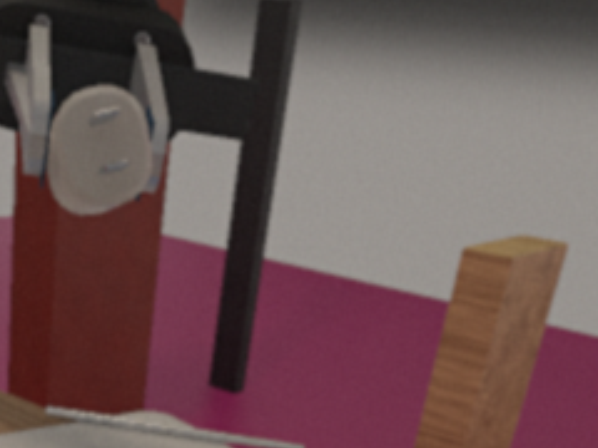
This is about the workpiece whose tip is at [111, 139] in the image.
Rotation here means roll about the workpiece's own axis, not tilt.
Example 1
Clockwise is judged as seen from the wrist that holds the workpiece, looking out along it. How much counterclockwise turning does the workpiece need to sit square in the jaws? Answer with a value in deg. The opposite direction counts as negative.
19
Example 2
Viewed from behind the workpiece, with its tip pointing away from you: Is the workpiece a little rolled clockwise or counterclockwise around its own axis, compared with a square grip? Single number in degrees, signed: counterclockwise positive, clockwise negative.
-19
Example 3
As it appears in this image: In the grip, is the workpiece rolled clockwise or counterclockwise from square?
Counterclockwise
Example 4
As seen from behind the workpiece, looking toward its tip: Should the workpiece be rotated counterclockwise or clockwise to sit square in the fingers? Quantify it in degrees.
Counterclockwise, 19°
